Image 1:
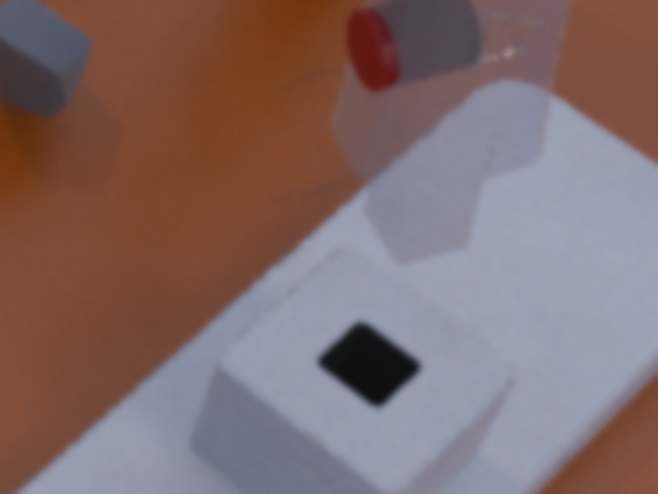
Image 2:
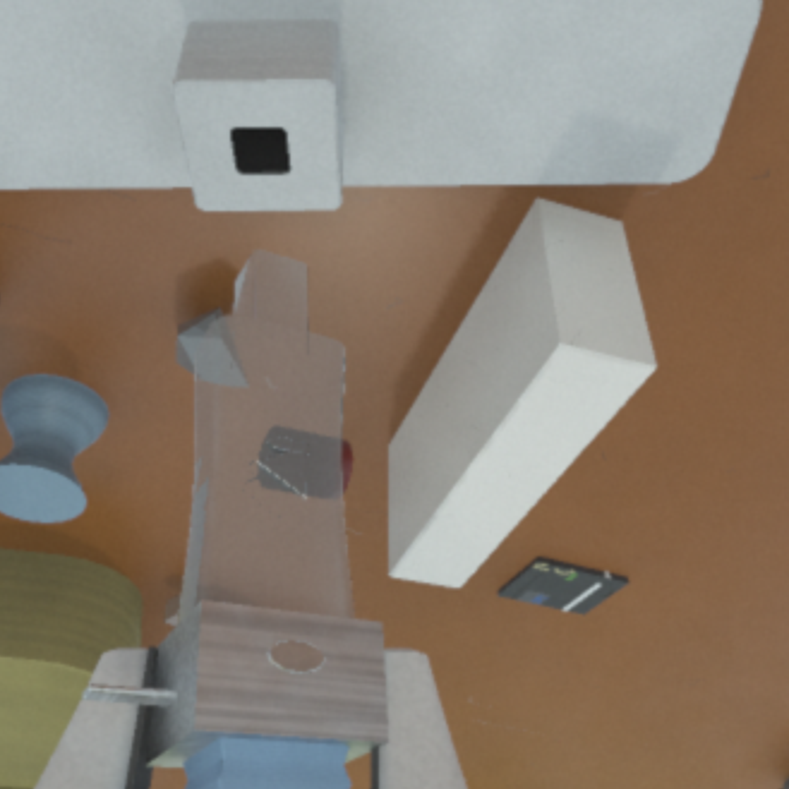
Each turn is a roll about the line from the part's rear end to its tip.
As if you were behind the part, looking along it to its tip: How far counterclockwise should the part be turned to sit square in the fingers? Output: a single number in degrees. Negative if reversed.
28.1

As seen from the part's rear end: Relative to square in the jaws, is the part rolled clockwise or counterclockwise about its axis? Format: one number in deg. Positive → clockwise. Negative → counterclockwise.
28.1
